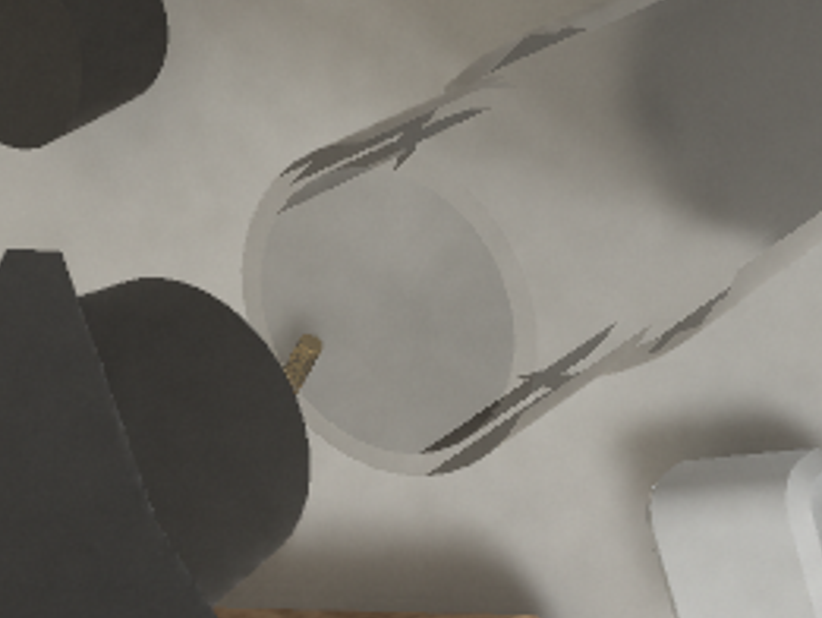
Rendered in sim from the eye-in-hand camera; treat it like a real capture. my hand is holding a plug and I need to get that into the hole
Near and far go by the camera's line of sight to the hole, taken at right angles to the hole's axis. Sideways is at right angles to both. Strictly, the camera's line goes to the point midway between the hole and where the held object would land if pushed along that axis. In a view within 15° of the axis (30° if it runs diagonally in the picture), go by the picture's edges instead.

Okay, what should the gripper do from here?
It's lined up and straight, so slide it straight in.
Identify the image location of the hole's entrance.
x=381, y=313
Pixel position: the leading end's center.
x=183, y=425
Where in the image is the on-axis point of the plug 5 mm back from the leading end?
x=145, y=447
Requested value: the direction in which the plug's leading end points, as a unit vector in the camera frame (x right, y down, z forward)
[0.64, -0.35, 0.69]
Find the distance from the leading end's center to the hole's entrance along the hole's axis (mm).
30
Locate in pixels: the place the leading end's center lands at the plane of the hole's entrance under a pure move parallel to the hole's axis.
x=381, y=312
